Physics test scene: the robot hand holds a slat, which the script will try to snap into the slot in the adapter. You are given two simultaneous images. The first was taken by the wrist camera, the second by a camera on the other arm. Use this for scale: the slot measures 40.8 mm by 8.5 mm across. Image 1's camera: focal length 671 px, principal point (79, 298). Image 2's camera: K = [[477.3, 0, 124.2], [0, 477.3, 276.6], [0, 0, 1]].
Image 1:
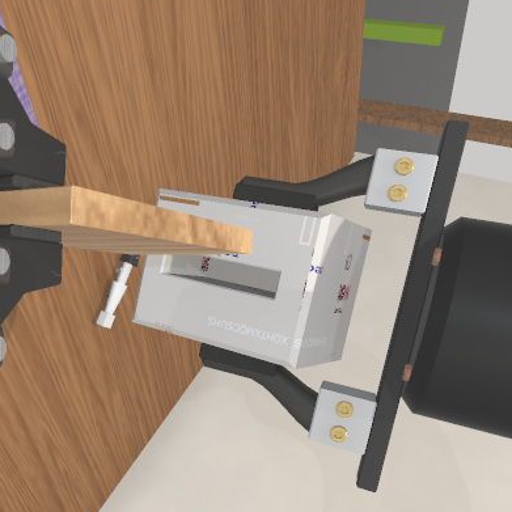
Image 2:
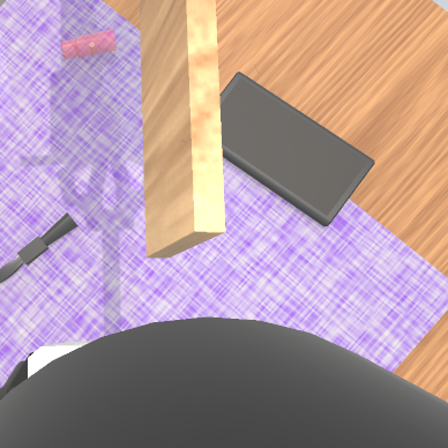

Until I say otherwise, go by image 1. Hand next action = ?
Turn the slat 11 deg clockwise, as seen from its tail end. Move the slat 7.7 mm down in the image. Then slide it straight in.
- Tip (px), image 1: (189, 243)
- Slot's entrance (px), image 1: (217, 272)
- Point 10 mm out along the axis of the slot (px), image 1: (203, 270)
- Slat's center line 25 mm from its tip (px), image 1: (148, 236)
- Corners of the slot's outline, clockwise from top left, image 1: (166, 248), (279, 271), (273, 298), (161, 272)
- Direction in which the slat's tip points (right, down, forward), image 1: [0.58, 0.01, 0.82]
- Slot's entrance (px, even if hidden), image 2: (151, 341)
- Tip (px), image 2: (179, 247)
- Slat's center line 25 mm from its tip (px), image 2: (176, 149)
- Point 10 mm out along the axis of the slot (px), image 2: (150, 300)
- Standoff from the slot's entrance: 23.0 mm
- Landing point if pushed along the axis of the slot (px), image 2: (182, 340)
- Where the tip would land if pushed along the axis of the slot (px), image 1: (221, 248)
